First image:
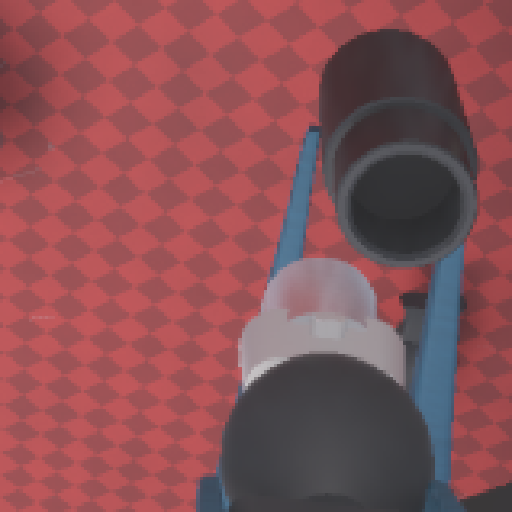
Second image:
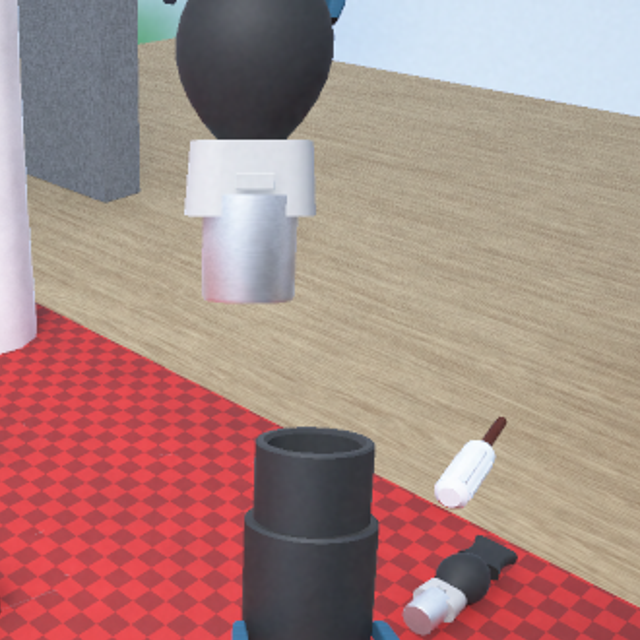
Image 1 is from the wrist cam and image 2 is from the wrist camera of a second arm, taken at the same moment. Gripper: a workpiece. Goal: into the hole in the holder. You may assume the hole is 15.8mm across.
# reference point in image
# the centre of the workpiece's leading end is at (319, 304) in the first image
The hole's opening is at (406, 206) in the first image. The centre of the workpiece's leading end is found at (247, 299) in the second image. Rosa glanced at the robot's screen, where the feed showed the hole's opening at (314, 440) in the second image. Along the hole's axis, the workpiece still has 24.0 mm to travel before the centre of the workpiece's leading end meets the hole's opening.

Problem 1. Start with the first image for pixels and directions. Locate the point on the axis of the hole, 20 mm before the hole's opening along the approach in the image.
(418, 269)

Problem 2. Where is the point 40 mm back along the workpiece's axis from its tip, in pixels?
(327, 481)

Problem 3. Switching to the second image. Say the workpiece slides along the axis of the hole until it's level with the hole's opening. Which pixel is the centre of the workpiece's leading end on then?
(243, 447)

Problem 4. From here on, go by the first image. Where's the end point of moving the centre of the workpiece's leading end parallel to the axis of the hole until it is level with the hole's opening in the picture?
(315, 226)

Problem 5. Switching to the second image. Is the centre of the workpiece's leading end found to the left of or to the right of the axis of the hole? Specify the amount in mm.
Left, 11.6 mm

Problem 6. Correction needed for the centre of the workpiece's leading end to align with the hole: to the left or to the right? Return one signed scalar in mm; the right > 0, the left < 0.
11.6

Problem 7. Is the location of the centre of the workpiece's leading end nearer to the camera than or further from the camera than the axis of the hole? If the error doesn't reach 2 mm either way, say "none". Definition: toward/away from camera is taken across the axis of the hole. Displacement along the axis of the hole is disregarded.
Nearer

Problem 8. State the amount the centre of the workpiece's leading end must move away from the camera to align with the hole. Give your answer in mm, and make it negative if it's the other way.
6.3
